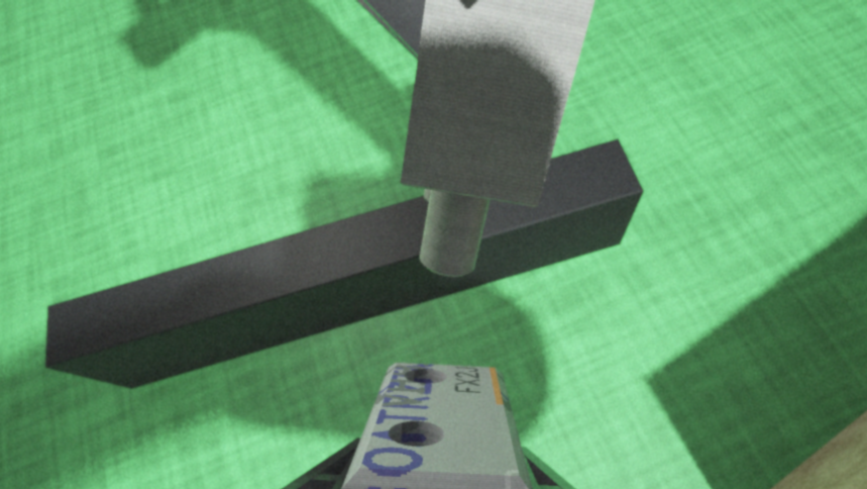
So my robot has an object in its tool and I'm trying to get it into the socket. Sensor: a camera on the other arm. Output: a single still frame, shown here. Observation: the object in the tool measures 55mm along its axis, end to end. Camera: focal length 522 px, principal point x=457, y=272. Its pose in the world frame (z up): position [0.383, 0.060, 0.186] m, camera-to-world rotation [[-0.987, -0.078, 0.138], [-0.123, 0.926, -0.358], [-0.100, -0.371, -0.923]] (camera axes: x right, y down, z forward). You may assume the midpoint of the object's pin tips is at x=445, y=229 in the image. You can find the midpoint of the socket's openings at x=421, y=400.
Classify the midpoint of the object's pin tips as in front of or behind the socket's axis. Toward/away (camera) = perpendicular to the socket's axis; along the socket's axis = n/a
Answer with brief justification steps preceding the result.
Leading end at x=445, y=229, socket at x=421, y=400
Gap along the axis ≈ 33.9 mm
Pushed straight in, it lands at x=436, y=406
Its miss has a component of 4.9 px toward the viewer
Scale that way ≈ 2.06 px/mm
Offset = 4.9 / 2.06 = 2.4 mm
Answer: in front
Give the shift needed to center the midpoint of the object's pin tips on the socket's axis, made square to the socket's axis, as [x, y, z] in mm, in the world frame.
[3.2, -0.9, -1.6]
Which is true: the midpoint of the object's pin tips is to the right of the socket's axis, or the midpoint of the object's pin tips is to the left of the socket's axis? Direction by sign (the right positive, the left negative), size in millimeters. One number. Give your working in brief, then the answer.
Leading end at x=445, y=229, socket at x=421, y=400
Gap along the axis ≈ 33.9 mm
Pushed straight in, it lands at x=436, y=406
Its miss has a component of 14.7 px to the right
Scale that way ≈ 5.17 px/mm
Offset = 14.7 / 5.17 = 2.8 mm
Answer: 2.8
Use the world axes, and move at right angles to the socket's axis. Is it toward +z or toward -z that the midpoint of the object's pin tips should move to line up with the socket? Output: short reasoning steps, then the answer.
Move to the right ≈ -2.9 mm, along [-0.98, -0.09, -0.16]
Move away from the viewer ≈ 2.4 mm, along [0.18, -0.49, -0.85]
z: -2.9 × -0.16 + 2.4 × -0.85 = -1.6 mm
Answer: -z
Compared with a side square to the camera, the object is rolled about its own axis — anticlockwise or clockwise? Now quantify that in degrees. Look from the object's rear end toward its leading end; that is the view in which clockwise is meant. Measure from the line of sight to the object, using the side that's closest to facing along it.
anticlockwise, 5°
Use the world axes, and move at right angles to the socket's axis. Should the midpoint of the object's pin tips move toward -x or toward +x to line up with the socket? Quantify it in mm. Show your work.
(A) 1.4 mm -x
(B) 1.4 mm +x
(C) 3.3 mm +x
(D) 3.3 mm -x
Move to the right ≈ -2.9 mm, along [-0.98, -0.09, -0.16]
Move away from the viewer ≈ 2.4 mm, along [0.18, -0.49, -0.85]
x: -2.9 × -0.98 + 2.4 × 0.18 = 3.3 mm
Answer: C
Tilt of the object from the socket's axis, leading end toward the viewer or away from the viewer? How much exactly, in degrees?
away, 19°
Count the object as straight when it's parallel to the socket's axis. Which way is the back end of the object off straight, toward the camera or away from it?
Toward the camera, by 19°.
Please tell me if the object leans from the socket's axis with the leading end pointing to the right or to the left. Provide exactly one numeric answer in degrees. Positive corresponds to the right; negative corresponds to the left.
-7
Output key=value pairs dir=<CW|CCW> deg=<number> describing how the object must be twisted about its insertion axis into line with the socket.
dir=CW deg=4
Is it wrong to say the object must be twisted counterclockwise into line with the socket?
Yes
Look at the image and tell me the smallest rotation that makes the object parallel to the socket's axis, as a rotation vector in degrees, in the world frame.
[18, 5, 9]
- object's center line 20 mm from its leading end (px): x=466, y=118
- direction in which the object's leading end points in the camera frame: [-0.18, 0.87, 0.46]
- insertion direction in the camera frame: [-0.06, 0.99, 0.15]
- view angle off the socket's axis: 68°
